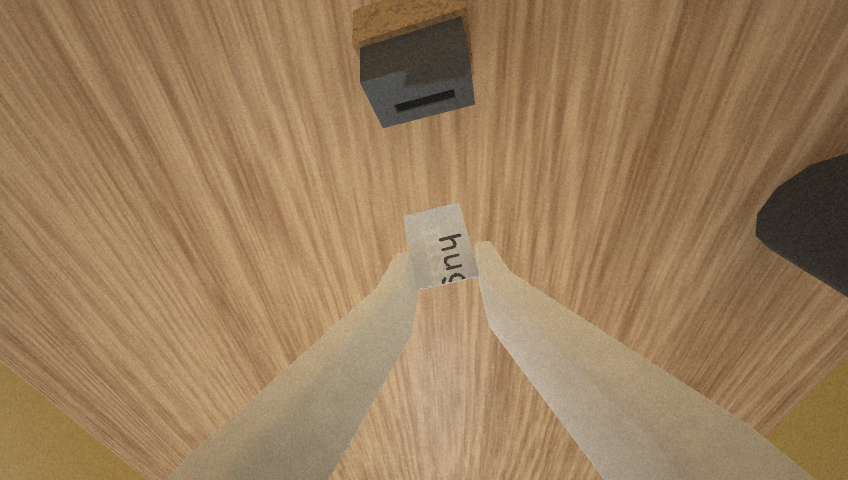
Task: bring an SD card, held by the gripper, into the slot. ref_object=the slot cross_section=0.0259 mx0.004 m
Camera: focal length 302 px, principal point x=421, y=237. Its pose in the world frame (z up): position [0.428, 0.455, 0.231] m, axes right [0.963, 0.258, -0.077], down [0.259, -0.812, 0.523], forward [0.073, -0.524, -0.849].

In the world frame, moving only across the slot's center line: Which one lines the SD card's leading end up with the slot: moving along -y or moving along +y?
+y
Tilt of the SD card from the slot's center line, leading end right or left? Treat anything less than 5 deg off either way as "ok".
left
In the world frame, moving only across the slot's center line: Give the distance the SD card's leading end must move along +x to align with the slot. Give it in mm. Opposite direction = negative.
-1.8
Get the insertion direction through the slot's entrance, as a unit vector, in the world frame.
[-0.28, 0.49, -0.82]
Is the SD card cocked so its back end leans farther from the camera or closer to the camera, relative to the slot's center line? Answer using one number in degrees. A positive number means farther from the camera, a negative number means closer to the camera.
3
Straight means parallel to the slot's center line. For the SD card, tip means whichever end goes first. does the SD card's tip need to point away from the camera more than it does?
yes
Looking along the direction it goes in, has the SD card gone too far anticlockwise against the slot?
No
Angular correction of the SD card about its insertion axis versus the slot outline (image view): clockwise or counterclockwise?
counterclockwise
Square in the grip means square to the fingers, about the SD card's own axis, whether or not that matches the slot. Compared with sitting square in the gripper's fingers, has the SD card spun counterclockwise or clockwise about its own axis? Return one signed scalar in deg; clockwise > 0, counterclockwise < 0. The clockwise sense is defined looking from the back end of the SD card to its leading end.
0
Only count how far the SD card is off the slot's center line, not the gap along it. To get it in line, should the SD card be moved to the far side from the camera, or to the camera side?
To the camera side, 15.7 mm.
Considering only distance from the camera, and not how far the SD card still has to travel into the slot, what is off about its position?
It is too far from the camera
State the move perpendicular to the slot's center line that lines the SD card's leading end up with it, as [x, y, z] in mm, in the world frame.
[-1.8, 13.3, 8.6]
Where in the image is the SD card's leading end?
x=431, y=209
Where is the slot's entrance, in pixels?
x=424, y=101
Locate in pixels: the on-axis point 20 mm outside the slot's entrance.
x=428, y=136
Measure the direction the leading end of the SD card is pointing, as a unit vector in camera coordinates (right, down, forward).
[-0.19, -0.91, 0.37]
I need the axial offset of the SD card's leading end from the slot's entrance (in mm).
45.1
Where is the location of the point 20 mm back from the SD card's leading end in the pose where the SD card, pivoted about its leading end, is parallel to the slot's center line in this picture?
x=435, y=254
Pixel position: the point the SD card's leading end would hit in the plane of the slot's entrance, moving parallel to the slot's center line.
x=422, y=129
